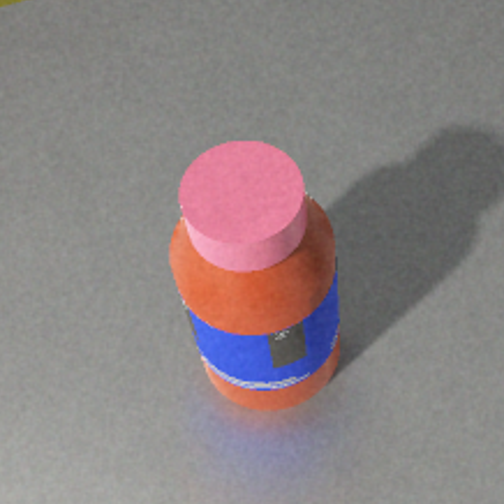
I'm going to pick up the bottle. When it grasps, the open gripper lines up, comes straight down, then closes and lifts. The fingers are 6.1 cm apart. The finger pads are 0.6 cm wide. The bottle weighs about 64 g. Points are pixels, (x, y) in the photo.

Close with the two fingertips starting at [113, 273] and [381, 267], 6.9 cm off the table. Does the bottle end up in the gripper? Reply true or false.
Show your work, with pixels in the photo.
Way in: clear.
The fingers overlap it by 1.2 cm from their tips.
They meet a corner or a slope.
That's too steep for friction to hold.
Answer: false
